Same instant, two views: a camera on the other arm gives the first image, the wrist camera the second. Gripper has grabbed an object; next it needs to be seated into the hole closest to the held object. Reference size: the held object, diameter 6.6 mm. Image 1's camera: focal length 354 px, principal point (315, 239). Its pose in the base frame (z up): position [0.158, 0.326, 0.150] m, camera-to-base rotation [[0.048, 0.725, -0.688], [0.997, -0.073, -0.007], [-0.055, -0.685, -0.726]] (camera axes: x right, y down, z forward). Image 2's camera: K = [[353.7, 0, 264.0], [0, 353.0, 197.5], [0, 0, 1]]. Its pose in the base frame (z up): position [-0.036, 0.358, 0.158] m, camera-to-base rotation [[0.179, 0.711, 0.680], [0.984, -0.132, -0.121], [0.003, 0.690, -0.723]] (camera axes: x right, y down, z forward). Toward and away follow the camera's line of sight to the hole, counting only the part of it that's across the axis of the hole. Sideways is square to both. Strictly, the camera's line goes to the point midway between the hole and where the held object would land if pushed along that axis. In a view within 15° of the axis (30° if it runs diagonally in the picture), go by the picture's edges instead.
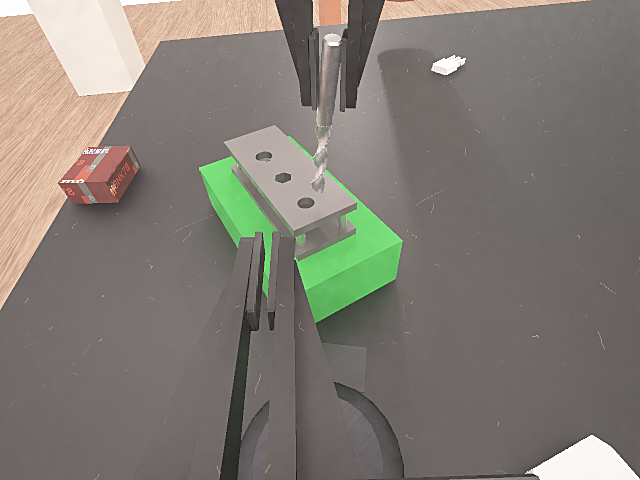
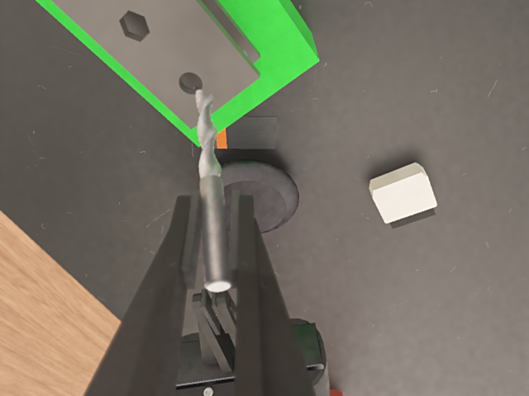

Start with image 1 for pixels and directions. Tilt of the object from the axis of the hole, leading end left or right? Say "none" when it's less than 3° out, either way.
left
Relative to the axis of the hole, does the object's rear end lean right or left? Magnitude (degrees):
right, 6°
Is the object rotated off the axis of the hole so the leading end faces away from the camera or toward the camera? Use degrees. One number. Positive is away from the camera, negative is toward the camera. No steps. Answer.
11
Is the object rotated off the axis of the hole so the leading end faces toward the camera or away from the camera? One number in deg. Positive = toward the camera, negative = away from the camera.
-11
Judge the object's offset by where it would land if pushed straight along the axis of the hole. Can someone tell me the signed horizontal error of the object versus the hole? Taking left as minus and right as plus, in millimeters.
+6.3 mm
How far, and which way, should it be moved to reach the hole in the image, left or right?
6.3 mm left
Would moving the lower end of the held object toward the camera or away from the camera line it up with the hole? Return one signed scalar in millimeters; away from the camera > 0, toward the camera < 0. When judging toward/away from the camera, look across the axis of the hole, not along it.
1.0
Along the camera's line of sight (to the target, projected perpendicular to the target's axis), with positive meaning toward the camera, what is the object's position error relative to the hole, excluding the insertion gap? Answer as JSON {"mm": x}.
{"mm": 1.0}
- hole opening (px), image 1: (305, 202)
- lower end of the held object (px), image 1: (317, 189)
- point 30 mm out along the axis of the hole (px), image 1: (300, 152)
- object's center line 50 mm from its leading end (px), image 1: (326, 100)
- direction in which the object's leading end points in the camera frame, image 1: [-0.06, 0.54, 0.84]
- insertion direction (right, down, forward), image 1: [0.06, 0.69, 0.73]
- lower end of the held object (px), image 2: (204, 94)
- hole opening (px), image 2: (190, 83)
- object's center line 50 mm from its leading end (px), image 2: (213, 207)
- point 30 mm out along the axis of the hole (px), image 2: (176, 127)
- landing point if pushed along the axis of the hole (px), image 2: (207, 83)
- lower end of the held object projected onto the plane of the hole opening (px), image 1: (318, 203)
